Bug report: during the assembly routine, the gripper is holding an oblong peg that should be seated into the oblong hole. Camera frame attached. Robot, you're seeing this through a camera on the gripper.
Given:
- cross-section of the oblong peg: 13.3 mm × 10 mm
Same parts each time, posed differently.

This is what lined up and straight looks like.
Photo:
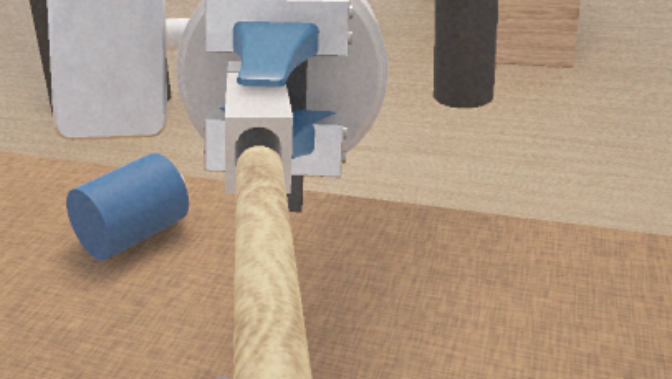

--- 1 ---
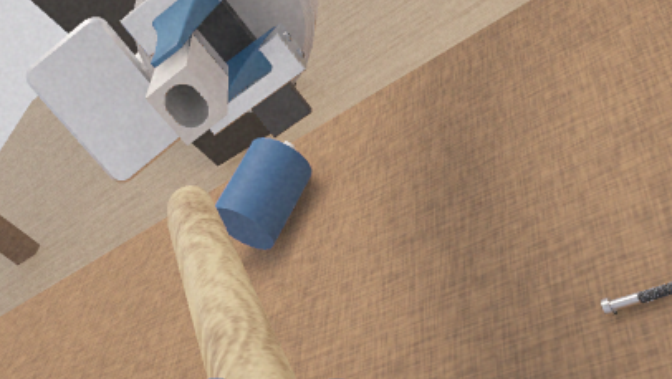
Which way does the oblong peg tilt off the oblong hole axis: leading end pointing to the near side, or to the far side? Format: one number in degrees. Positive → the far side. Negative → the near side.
8
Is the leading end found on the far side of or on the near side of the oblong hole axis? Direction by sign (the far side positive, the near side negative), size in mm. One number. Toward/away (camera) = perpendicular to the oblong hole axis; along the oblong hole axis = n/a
5
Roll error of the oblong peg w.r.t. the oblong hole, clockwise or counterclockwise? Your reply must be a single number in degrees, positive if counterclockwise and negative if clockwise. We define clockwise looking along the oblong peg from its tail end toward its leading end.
-39

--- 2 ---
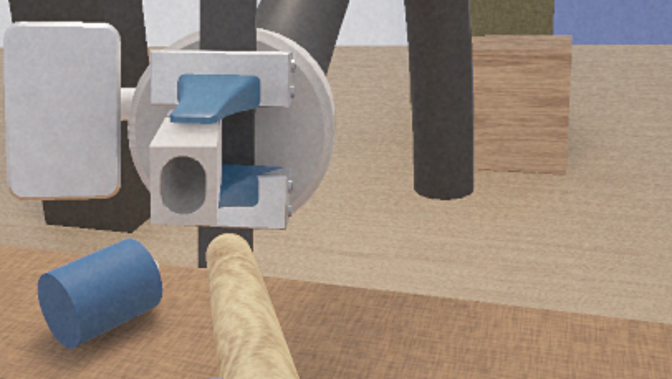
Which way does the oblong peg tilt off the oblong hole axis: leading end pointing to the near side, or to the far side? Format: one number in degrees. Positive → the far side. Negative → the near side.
6
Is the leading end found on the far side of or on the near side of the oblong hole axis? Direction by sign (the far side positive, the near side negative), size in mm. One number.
13
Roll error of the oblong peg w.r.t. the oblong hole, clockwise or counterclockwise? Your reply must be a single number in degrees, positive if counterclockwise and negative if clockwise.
26

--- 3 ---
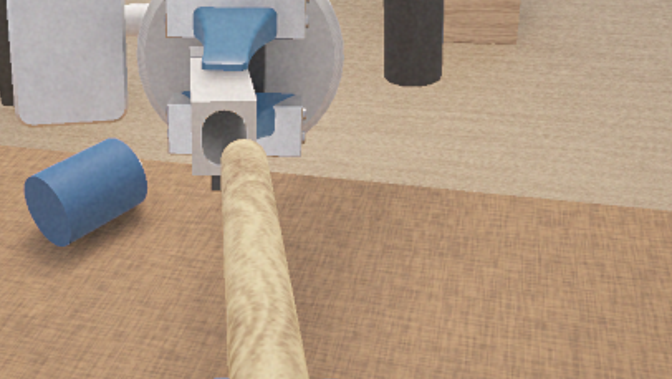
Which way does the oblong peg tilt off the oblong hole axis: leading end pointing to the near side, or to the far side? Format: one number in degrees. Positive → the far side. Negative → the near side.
0
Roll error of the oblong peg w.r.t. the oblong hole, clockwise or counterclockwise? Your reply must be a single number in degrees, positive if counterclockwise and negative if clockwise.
0

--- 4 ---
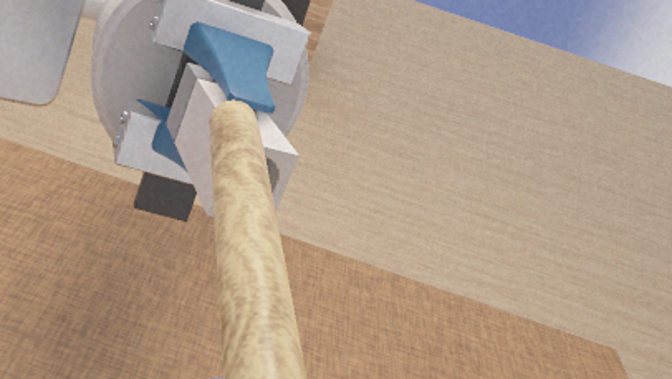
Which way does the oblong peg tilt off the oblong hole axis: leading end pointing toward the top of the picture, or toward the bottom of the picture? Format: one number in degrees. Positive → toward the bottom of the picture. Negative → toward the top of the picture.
-3
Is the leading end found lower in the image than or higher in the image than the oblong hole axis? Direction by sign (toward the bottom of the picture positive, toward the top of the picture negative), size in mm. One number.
-15
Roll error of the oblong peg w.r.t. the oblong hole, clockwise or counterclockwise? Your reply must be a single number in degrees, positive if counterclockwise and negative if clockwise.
38

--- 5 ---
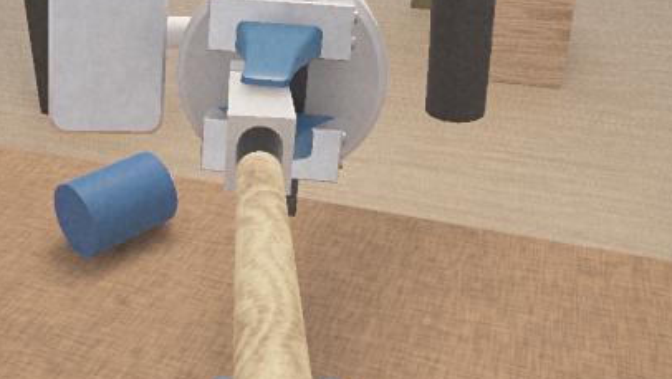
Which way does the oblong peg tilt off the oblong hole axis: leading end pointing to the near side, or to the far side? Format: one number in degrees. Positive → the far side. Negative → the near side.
0
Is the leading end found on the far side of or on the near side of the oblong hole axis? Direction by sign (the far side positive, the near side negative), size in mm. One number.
2
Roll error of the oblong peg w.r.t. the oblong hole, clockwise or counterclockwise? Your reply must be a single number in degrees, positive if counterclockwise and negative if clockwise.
3

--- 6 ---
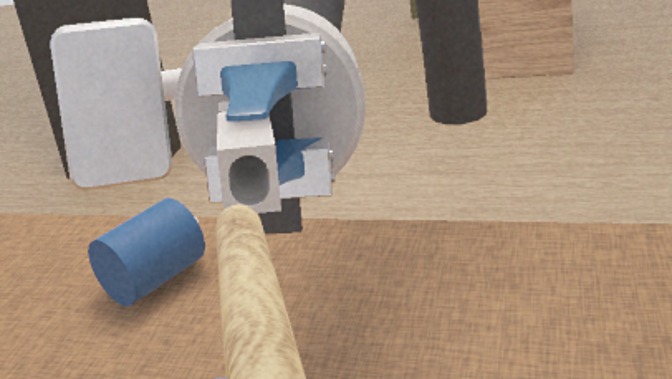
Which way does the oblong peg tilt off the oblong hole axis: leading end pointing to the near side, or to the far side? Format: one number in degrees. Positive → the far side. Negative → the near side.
6
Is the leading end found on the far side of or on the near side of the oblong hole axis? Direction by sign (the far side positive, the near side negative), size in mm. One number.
-1
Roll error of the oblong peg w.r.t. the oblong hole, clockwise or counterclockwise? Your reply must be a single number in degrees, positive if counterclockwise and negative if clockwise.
-6

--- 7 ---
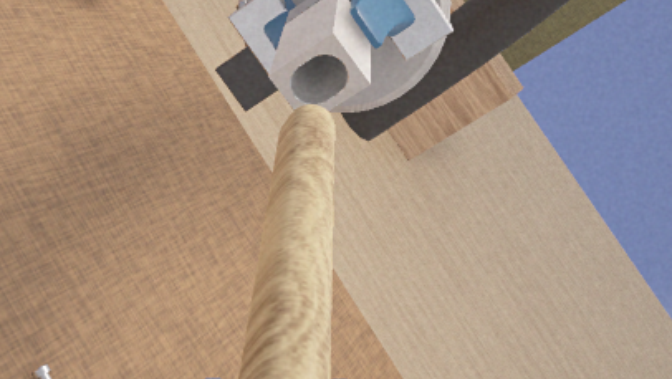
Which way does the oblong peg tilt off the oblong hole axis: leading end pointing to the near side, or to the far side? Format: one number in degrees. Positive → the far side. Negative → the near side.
0
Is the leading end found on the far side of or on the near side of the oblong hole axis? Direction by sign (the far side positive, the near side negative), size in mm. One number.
3
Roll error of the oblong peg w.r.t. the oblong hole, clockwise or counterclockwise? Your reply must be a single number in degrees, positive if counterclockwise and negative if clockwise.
22
